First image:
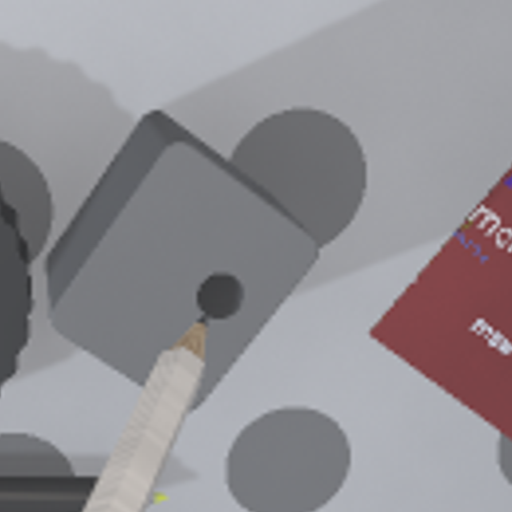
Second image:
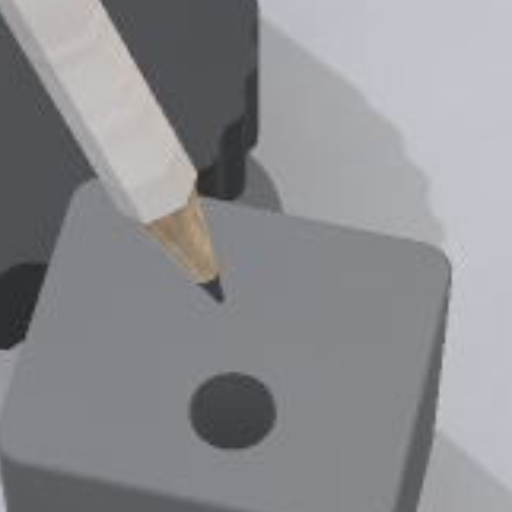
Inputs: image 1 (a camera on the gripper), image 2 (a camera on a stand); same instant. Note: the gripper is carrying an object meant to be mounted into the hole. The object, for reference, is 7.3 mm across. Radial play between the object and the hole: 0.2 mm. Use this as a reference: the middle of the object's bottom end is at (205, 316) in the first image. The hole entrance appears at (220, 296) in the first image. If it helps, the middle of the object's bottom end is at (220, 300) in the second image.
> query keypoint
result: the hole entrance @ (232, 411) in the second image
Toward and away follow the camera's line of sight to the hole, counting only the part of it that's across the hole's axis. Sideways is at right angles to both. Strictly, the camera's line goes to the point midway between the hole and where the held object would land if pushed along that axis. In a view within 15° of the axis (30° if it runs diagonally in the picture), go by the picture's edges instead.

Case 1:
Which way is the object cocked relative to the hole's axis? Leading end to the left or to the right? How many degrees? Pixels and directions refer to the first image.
right, 28°

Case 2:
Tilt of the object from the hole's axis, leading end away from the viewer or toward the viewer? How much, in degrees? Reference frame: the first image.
toward, 3°

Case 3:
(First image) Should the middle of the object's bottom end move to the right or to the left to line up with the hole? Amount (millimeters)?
right, 3.6 mm

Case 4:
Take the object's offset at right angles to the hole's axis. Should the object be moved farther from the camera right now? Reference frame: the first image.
Yes

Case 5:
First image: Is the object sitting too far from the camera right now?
No
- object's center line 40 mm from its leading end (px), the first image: (125, 489)
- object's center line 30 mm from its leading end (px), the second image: (75, 49)
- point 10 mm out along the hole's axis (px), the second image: (232, 356)
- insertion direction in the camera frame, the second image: [-0.01, 0.56, 0.83]
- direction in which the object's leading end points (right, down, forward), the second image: [0.38, 0.71, 0.59]
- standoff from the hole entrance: 12.0 mm
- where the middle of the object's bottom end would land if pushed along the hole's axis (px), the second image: (221, 367)
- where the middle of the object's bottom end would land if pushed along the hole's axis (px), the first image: (193, 292)

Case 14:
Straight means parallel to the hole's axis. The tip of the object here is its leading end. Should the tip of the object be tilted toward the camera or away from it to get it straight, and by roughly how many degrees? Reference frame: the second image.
Away from the camera, 17°

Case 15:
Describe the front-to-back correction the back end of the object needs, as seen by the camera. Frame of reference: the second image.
Leaning toward the camera
